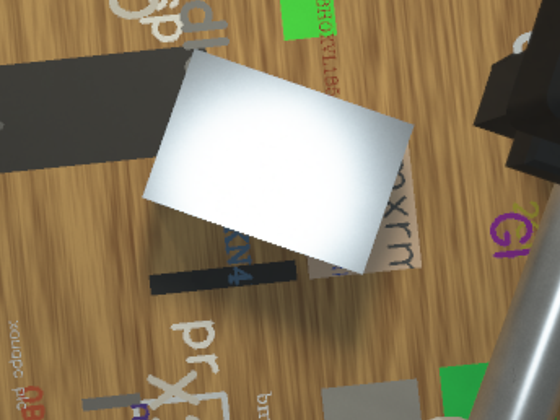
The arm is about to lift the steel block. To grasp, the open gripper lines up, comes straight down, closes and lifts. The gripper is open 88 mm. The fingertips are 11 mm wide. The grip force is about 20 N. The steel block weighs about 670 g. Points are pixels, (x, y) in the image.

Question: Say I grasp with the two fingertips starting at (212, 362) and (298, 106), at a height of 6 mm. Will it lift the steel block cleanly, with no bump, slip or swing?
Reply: No
